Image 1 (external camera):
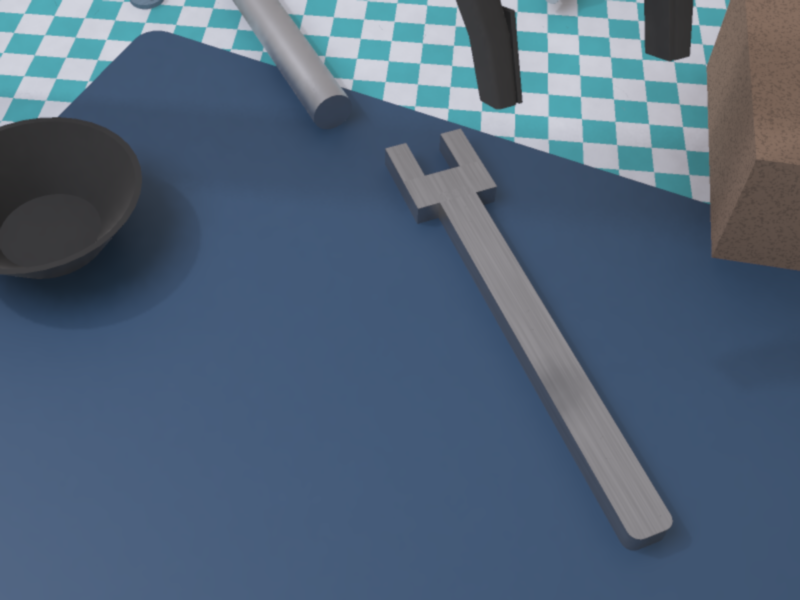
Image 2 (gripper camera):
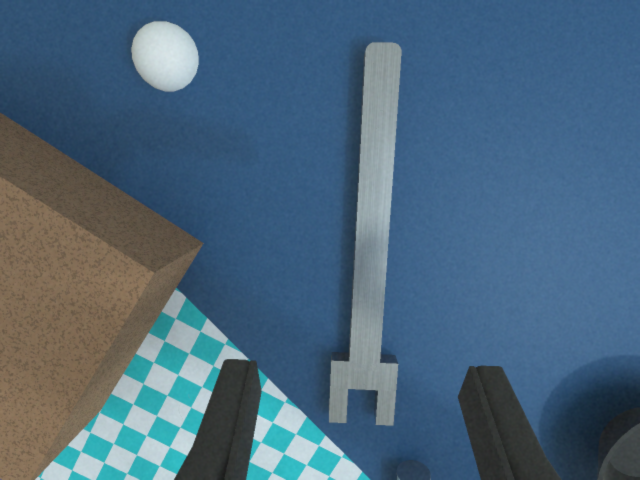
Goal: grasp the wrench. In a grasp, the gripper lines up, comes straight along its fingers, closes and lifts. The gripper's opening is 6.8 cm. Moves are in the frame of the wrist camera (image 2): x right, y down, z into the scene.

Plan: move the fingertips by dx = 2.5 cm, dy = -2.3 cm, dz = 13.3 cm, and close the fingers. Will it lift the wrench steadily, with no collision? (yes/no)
yes
